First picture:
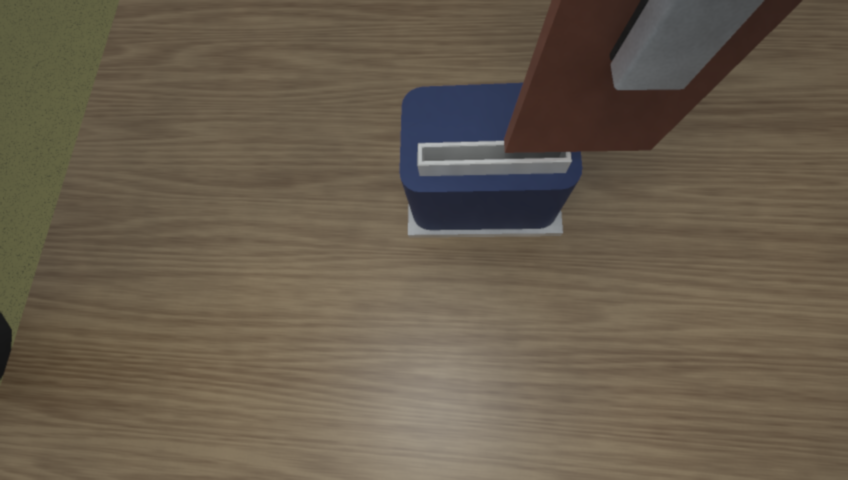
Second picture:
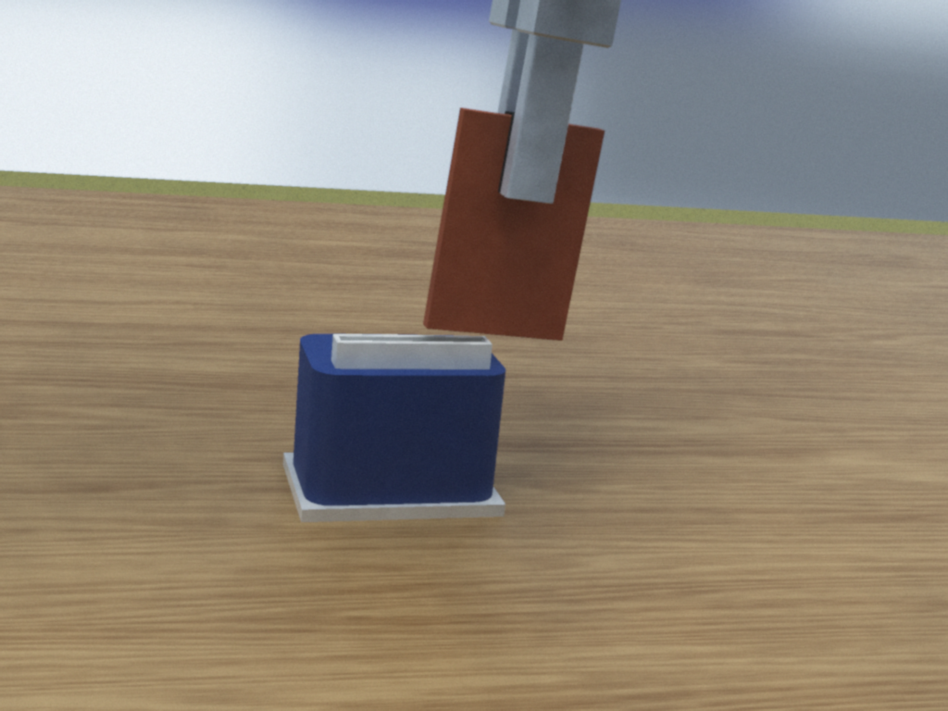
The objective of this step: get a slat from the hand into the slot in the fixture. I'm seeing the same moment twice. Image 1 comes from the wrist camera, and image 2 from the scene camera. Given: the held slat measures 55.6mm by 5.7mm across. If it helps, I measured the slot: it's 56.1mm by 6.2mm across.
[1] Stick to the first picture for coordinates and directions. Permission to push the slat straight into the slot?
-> No. Tilt the slat's upper end 4° left, pivoting on its bottom. Shift the slat 30 mm left and 11 mm closer to the camera. Then push it straight in.
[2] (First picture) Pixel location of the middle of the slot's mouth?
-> [493, 151]
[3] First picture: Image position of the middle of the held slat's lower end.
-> [576, 145]
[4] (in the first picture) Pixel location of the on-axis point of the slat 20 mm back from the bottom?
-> [596, 116]
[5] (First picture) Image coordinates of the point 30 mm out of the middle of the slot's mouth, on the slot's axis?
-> [498, 109]
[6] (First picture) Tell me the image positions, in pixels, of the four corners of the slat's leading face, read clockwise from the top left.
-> [503, 139], [647, 137], [650, 150], [504, 153]
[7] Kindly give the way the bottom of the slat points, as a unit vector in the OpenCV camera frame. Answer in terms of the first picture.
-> [0.00, 0.29, 0.96]
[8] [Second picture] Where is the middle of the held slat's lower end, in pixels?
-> [493, 332]
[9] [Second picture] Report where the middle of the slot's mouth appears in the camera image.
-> [413, 338]
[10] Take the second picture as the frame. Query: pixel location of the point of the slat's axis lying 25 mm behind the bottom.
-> [505, 270]
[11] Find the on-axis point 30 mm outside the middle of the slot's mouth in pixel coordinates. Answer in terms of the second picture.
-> [419, 261]
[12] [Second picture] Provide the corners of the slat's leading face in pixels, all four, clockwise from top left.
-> [422, 324], [557, 336], [562, 341], [426, 328]
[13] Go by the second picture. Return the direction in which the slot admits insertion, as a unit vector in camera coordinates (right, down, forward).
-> [-0.10, 0.95, 0.30]
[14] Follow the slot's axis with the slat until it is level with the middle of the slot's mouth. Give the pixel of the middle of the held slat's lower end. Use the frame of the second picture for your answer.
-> [492, 339]
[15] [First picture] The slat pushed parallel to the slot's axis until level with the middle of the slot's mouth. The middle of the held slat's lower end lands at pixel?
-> [575, 148]
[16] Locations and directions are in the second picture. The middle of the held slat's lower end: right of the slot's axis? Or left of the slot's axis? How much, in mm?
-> 30 mm right
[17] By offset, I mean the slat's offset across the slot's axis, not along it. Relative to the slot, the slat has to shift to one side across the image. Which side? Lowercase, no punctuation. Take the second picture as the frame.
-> left
